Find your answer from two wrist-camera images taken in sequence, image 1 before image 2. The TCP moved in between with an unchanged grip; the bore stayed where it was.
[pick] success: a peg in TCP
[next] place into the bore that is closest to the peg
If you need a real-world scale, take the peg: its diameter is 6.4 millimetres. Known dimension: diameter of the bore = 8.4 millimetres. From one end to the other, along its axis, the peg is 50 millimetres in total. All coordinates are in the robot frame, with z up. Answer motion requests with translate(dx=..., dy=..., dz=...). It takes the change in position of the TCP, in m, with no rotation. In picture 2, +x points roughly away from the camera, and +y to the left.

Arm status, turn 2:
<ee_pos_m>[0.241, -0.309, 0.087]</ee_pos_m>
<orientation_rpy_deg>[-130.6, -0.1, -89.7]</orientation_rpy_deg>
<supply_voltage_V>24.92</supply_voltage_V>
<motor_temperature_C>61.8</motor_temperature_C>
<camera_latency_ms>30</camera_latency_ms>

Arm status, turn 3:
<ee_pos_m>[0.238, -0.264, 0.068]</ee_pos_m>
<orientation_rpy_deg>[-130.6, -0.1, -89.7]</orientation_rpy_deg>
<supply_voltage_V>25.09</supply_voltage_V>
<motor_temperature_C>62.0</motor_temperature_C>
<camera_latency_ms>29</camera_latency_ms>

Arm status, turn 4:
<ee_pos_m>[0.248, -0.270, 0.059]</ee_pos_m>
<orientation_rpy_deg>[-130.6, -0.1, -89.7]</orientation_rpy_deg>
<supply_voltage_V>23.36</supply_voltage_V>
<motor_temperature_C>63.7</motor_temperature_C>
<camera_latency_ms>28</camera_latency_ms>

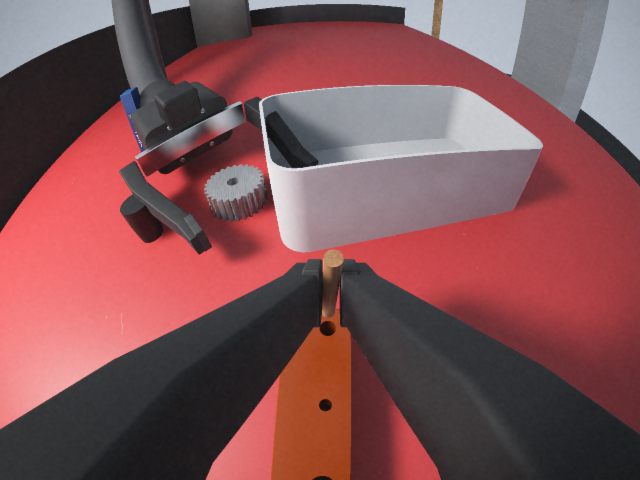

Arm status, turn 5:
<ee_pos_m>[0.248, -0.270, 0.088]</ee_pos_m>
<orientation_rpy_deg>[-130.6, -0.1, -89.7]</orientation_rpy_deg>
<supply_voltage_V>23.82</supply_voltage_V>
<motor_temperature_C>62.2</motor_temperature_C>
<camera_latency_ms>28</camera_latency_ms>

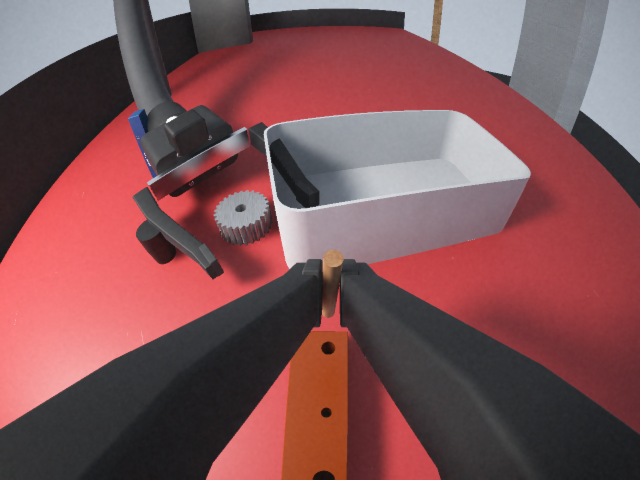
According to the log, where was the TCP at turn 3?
[0.238, -0.264, 0.068]

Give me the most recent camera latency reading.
28 ms

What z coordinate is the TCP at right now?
0.088
